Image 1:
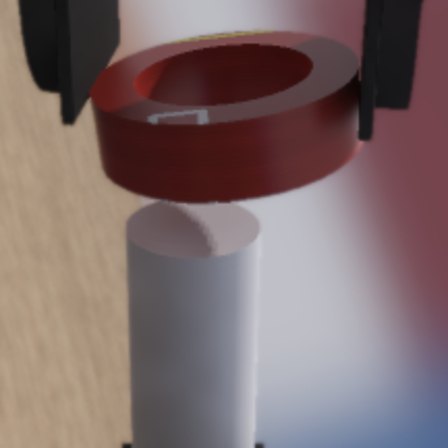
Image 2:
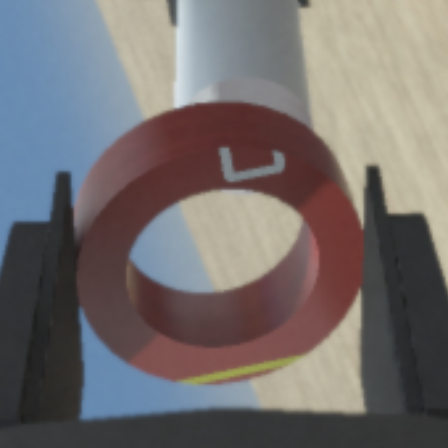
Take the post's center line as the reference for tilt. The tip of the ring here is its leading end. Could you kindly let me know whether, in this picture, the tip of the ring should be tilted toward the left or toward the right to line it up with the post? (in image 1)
The tip should be tilted toward the left.

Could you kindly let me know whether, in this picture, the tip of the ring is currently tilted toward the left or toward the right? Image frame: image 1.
The tip is tilted toward the right.

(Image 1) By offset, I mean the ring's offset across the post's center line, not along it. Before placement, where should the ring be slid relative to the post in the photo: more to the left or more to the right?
It should be slid more to the left.

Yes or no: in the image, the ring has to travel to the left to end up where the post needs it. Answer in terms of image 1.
Yes

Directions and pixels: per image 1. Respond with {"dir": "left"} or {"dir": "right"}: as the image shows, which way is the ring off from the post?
{"dir": "right"}

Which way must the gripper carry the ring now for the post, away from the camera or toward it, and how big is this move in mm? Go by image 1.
Toward the camera, 3.4 mm.

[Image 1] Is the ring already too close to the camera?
No
